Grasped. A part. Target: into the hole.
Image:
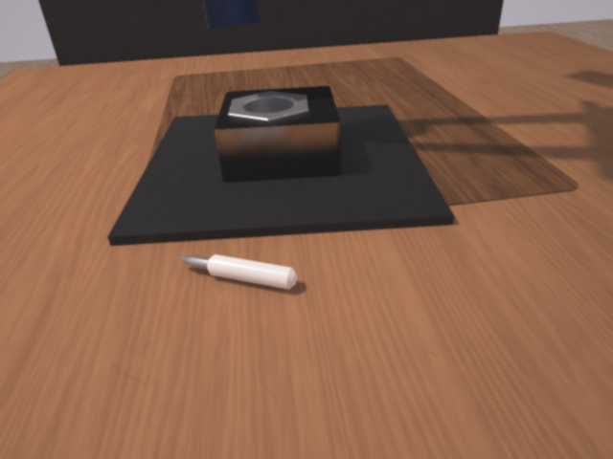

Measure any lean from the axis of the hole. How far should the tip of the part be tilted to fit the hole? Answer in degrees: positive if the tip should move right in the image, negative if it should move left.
-4°

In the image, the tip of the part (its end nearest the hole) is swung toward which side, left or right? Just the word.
right

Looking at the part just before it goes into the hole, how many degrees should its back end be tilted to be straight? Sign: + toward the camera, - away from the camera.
+8°

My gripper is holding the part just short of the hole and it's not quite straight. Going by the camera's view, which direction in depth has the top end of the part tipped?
Away from the camera

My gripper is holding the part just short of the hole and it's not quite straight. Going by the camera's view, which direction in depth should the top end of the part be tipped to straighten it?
Toward the camera

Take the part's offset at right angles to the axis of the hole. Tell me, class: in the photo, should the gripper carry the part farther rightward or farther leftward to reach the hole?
It should carry it farther rightward.

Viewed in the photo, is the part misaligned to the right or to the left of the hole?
Left

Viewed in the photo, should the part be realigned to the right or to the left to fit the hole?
Right

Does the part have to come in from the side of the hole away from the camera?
Yes

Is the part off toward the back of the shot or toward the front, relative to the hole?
Toward the back

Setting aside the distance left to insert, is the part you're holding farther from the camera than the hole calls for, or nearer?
Farther
